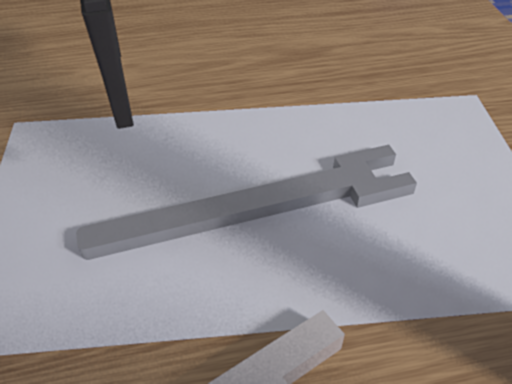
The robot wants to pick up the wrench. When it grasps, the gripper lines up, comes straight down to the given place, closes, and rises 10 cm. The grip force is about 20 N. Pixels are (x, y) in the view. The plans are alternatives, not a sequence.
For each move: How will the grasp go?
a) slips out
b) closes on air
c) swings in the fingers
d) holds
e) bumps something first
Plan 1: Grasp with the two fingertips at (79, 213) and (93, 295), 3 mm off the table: c
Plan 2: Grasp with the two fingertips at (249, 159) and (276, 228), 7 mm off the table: d
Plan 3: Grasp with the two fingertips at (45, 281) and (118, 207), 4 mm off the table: a
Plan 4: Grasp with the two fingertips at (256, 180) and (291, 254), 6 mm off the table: d
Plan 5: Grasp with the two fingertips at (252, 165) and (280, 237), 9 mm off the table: d
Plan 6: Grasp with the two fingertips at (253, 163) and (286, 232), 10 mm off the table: d
